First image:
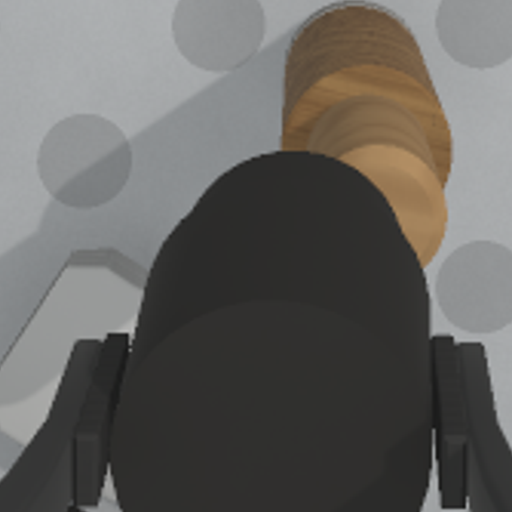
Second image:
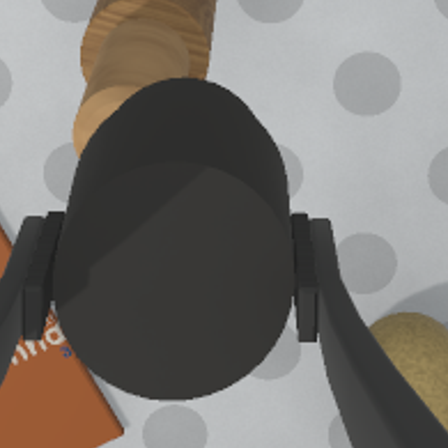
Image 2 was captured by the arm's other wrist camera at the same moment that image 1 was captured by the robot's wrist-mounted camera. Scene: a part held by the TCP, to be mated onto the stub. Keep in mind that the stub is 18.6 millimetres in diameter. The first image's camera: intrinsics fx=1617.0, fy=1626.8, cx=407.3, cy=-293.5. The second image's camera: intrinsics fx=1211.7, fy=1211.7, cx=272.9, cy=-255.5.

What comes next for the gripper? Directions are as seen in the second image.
Tilt the part's tail end 8 degrees away from the camera, pivoting on its leading end. Move the part 10.5 mm left and 3.6 mm away from the camera. Then slide it straight on.
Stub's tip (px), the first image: (377, 221)
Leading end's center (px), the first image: (292, 258)
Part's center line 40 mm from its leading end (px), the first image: (273, 437)
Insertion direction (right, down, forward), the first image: [-0.07, 0.02, 1.00]
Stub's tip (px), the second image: (123, 140)
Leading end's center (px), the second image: (183, 160)
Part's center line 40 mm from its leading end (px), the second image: (175, 270)
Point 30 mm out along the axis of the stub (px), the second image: (100, 236)
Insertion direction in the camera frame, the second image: [0.00, -0.15, 0.99]
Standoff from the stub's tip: 9.9 mm
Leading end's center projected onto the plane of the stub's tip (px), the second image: (187, 132)
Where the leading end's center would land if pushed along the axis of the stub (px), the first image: (293, 234)
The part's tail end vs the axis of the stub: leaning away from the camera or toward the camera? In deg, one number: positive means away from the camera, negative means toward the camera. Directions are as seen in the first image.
7
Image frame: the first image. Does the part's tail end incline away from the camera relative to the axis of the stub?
Yes
